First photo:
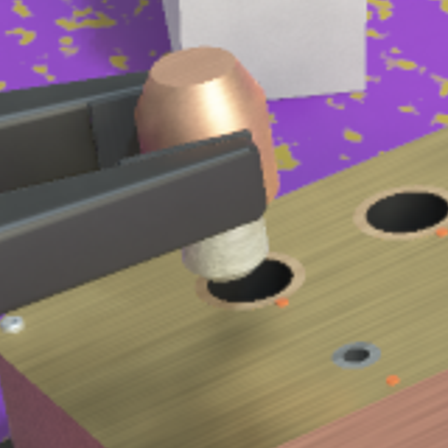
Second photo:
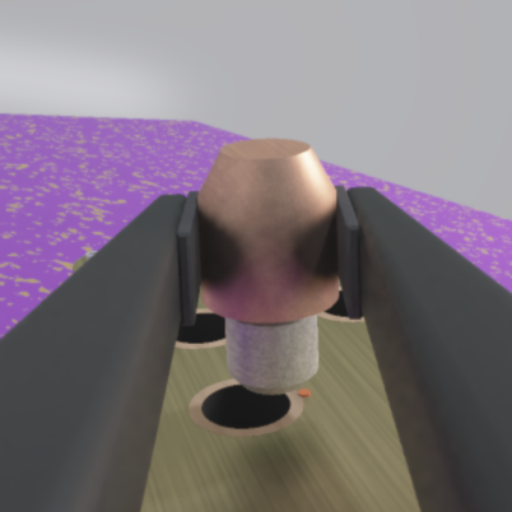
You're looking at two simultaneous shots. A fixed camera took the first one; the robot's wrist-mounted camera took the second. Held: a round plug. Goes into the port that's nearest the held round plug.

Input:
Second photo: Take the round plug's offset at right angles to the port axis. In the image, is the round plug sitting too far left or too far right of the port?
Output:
Right

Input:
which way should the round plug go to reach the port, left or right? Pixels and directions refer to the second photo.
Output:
left

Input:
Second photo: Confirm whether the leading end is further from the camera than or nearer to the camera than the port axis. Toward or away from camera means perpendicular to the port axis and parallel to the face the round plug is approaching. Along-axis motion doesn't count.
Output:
Nearer

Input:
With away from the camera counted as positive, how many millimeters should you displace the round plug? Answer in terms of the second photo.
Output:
4.3 mm
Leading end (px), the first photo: [227, 265]
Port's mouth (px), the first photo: [250, 280]
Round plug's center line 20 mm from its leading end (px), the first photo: [209, 160]
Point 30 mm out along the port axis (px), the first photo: [224, 123]
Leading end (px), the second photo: [273, 378]
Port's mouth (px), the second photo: [246, 405]
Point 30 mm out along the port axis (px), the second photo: [238, 228]
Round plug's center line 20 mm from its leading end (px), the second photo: [269, 257]
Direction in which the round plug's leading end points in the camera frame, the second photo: [0.03, 0.99, 0.12]
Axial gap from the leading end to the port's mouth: 6.6 mm
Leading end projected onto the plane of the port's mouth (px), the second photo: [274, 417]
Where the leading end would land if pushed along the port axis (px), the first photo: [233, 299]

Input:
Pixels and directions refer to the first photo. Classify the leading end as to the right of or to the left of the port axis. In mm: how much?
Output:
3.3 mm left

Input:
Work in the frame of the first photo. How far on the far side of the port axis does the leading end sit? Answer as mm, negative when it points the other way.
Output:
-5.3

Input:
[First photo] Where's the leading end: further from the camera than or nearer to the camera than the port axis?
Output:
Nearer
